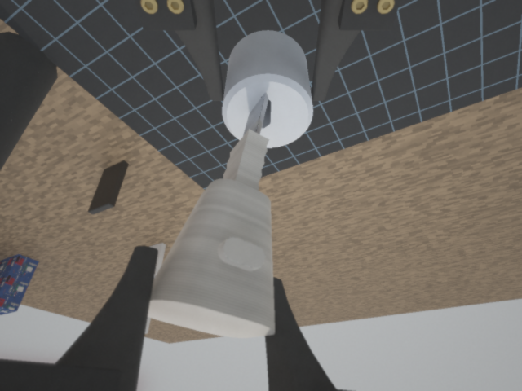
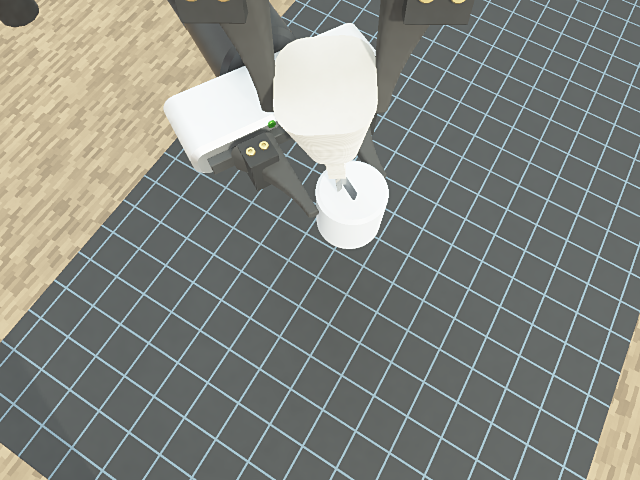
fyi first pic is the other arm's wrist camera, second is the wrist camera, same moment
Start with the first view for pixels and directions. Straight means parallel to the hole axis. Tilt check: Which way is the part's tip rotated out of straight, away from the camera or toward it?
The tip is rotated 6° toward the camera.
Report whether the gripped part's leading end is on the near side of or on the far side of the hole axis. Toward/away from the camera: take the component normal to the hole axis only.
Near side
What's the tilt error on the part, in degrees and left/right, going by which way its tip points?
9° right
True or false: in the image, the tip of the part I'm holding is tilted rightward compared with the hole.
True
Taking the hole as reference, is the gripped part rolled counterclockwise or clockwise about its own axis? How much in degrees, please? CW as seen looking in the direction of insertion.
Clockwise, 29°
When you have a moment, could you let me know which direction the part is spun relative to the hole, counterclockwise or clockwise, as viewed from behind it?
Clockwise
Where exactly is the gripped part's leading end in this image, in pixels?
(259, 104)
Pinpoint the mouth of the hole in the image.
(265, 113)
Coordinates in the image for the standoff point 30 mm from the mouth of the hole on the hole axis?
(265, 165)
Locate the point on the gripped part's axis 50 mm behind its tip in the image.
(232, 211)
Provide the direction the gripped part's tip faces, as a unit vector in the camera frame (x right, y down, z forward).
[0.17, -0.84, 0.52]
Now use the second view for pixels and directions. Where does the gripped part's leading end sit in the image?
(339, 179)
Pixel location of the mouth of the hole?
(348, 186)
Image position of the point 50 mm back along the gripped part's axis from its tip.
(332, 134)
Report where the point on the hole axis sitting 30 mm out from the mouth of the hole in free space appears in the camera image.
(352, 154)
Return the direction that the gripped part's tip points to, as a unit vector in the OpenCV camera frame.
[0.09, 0.21, 0.97]
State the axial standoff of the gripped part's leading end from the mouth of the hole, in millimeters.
1.4 mm
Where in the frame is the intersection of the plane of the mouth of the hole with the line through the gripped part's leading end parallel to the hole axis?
(339, 180)
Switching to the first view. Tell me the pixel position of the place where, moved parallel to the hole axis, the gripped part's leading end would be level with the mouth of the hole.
(259, 102)
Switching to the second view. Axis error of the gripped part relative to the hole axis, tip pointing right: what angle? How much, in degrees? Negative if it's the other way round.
4
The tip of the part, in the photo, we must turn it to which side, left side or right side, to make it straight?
left
